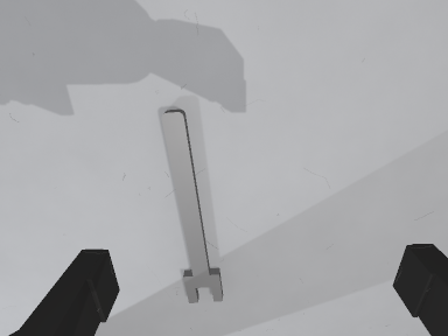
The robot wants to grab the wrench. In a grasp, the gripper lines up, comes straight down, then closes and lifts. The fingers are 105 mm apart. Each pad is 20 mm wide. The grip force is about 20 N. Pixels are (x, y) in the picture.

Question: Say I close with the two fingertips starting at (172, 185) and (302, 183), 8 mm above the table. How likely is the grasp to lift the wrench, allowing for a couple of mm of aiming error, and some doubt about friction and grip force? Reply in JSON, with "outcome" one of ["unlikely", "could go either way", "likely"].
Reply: {"outcome": "could go either way"}
